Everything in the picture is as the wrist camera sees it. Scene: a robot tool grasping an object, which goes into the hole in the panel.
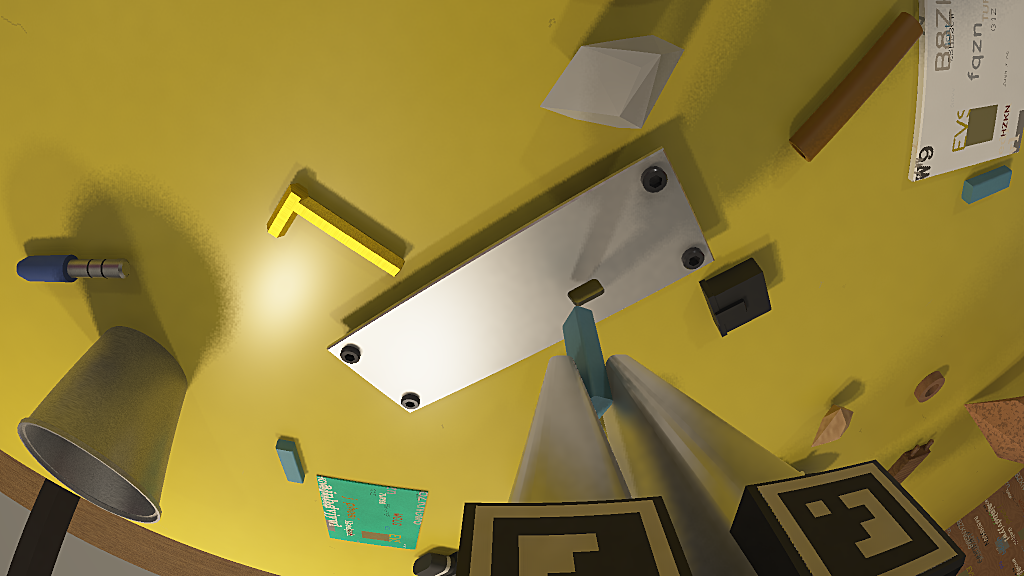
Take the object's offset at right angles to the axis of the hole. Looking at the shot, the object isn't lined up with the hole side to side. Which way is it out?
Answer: Left
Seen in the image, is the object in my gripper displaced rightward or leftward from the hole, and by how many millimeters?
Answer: Leftward, 4.0 mm
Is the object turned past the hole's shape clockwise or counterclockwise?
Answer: counterclockwise
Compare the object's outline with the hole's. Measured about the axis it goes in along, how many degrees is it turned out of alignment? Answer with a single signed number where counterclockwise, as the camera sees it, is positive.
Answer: +33 degrees
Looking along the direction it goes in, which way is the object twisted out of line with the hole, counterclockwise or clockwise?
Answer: It's twisted 33° counterclockwise out of line.
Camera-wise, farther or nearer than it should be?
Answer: Farther
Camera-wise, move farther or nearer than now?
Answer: Nearer
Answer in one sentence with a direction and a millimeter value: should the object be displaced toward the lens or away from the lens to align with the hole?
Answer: It should be displaced 0.7 mm toward the lens.
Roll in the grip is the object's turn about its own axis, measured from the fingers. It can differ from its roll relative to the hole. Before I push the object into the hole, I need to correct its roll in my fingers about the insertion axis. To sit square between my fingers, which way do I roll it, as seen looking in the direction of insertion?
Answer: Counterclockwise
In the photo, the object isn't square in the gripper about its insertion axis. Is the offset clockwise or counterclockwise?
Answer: Clockwise
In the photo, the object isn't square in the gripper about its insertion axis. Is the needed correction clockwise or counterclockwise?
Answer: Counterclockwise
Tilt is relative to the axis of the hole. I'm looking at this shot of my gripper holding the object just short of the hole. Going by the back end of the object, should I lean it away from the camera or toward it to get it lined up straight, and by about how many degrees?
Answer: Away from the camera, 3°
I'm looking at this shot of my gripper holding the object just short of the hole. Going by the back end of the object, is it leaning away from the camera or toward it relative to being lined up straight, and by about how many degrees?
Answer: Toward the camera, 3°
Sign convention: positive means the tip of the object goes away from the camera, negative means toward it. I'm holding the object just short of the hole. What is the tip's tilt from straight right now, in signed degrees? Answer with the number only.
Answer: 3
